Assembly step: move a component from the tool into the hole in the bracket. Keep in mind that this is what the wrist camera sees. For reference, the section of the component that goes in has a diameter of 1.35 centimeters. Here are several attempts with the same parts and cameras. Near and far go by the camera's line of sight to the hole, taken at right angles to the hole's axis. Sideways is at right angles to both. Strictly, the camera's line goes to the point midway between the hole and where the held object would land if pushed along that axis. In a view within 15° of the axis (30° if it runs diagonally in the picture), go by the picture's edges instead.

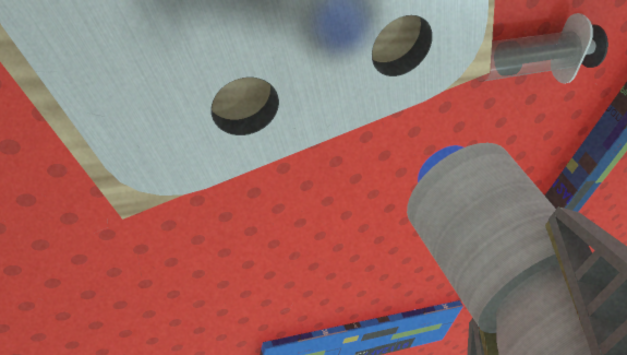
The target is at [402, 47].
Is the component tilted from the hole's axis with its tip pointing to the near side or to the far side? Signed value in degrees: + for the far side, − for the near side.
-1.8

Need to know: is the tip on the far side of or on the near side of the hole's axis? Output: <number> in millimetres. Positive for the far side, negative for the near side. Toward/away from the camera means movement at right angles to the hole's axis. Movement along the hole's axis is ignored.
+9.2
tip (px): [442, 167]
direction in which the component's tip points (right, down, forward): [-0.42, -0.74, 0.52]

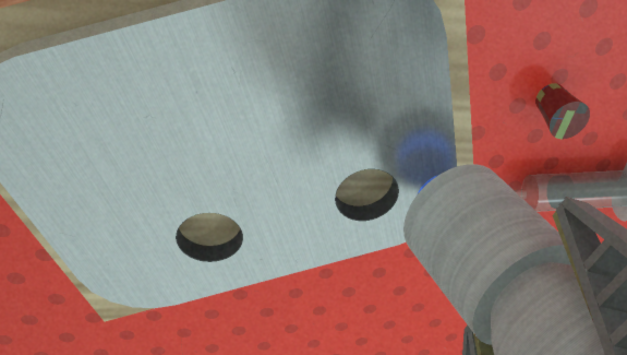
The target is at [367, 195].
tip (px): [438, 196]
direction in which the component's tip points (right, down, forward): [-0.40, -0.61, 0.68]

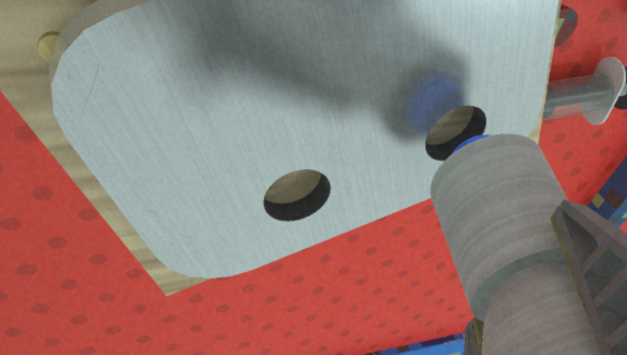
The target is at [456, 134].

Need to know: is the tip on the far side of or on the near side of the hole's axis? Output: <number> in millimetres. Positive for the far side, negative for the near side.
+1.4
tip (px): [476, 156]
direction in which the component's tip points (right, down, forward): [-0.19, -0.79, 0.58]

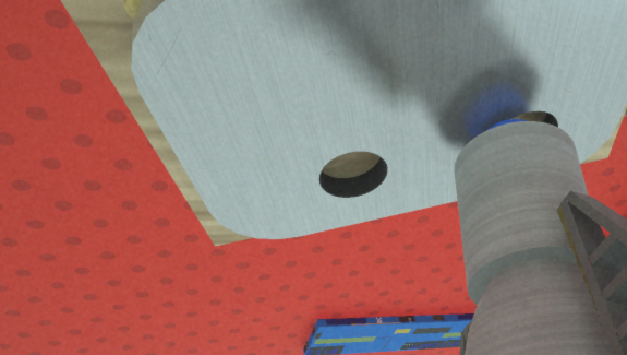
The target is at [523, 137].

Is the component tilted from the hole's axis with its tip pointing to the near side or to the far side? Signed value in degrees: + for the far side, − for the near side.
+5.6

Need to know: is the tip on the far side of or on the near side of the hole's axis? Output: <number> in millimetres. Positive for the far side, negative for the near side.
-3.7
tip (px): [509, 140]
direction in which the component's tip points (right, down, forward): [0.00, -0.85, 0.53]

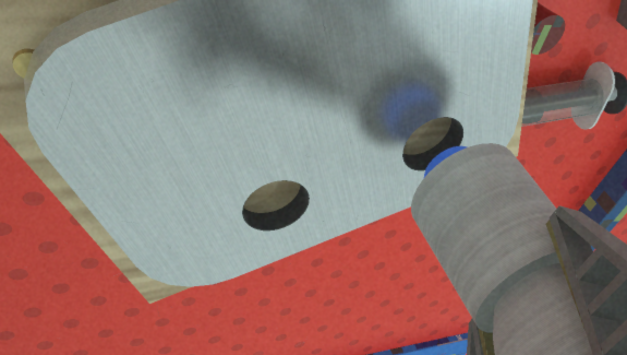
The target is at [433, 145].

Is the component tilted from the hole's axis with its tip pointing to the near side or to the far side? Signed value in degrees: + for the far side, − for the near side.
0.0

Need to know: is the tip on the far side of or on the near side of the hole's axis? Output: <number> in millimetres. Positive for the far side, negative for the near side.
0.0
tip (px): [449, 168]
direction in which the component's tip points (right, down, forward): [-0.37, -0.75, 0.55]

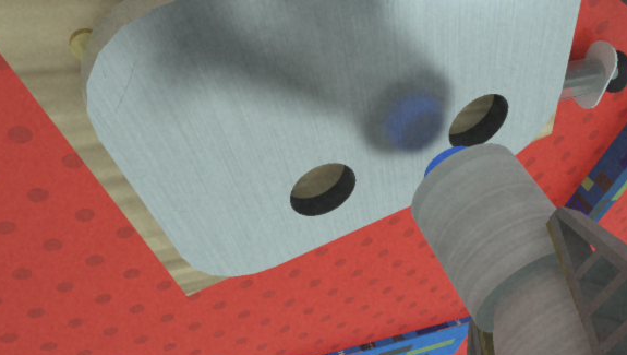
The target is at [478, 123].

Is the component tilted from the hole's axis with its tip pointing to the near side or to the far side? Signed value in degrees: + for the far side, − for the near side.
+2.5
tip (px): [449, 168]
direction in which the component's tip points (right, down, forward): [-0.37, -0.75, 0.55]

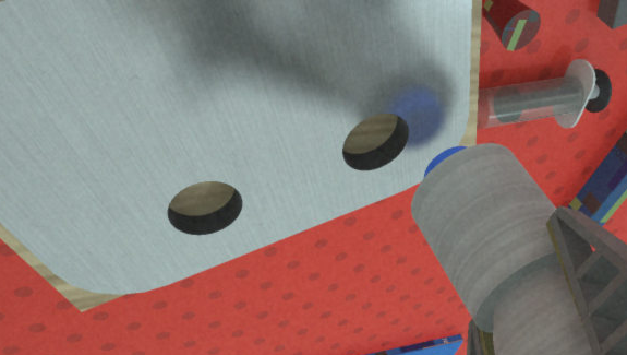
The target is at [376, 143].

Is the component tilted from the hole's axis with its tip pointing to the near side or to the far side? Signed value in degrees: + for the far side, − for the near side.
0.0

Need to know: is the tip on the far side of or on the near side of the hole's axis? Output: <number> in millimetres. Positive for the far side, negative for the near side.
+12.6
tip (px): [449, 168]
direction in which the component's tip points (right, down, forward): [-0.37, -0.75, 0.55]

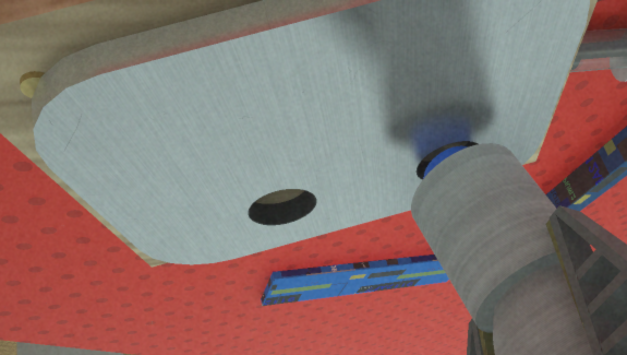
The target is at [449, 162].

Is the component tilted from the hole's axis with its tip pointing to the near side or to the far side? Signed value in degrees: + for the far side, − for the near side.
+10.1

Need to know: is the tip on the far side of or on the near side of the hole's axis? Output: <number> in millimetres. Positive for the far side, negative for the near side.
-0.6
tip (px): [449, 168]
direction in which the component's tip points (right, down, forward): [-0.37, -0.75, 0.55]
